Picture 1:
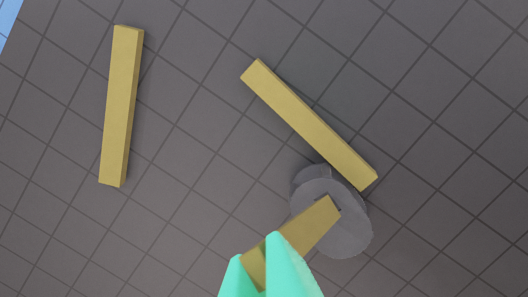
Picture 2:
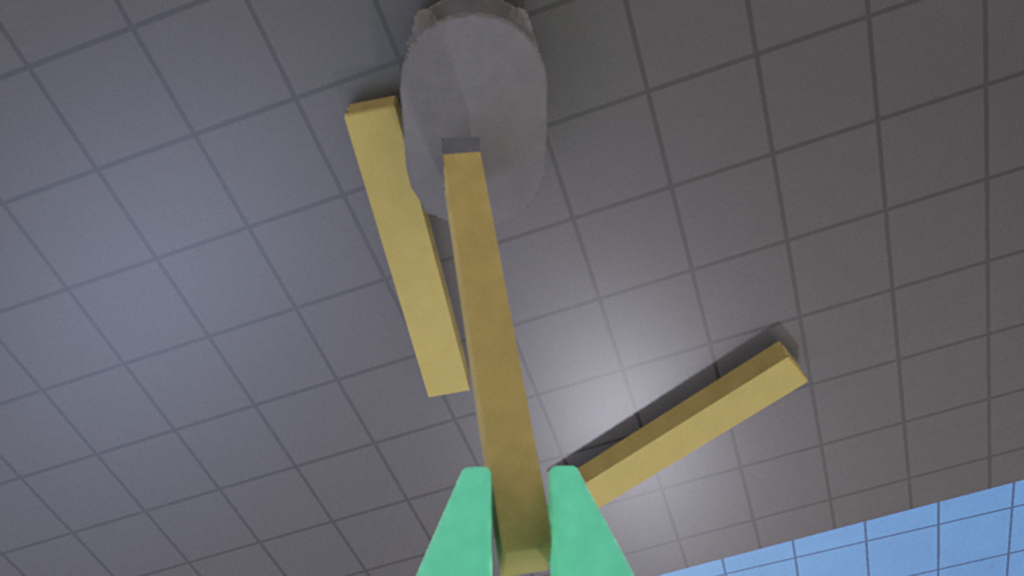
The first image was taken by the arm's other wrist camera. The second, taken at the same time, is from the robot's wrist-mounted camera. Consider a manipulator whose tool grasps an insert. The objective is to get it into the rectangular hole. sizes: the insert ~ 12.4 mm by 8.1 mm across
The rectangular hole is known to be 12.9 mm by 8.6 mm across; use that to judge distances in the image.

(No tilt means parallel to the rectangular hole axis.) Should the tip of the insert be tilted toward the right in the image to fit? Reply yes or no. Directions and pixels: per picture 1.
no
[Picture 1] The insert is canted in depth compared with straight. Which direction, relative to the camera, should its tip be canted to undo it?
Toward the camera
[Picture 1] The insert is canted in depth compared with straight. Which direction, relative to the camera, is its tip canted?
Away from the camera
